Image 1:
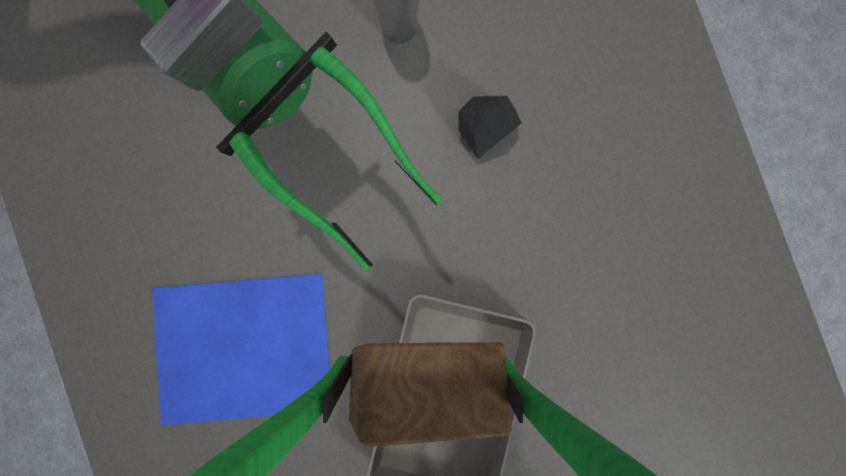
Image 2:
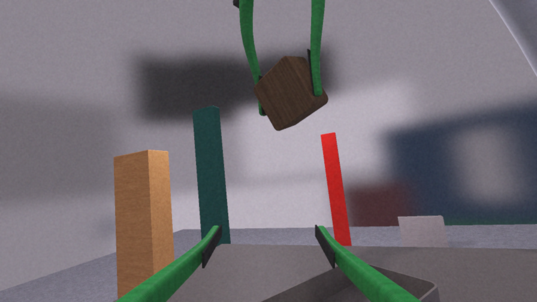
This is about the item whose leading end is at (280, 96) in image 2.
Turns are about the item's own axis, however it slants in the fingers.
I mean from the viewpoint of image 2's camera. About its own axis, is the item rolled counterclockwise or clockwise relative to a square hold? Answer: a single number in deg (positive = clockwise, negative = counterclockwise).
-15.4
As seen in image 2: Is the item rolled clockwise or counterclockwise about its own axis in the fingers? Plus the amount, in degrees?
15.4° counterclockwise
